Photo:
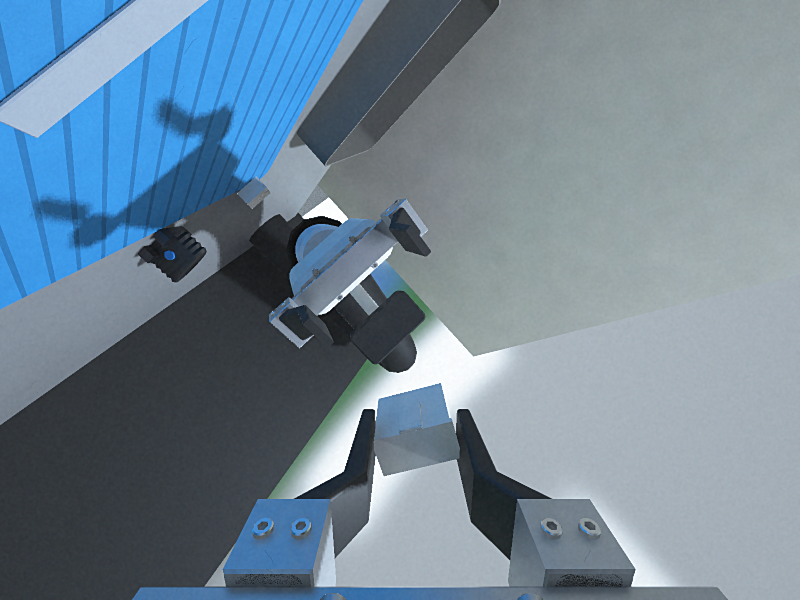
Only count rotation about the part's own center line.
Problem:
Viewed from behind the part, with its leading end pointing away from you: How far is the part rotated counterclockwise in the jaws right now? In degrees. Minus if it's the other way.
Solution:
16

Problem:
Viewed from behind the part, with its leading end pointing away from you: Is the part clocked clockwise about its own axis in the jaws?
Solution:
no
